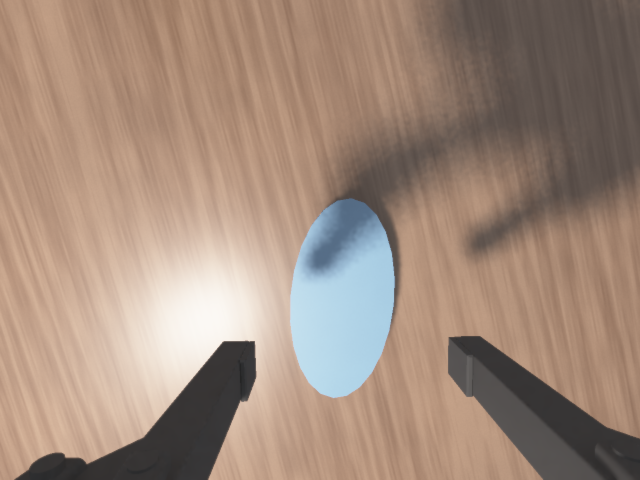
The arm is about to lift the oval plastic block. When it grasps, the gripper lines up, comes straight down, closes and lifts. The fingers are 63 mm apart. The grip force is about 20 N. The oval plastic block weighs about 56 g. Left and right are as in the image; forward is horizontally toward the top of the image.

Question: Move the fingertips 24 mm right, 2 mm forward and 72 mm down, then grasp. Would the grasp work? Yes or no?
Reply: No
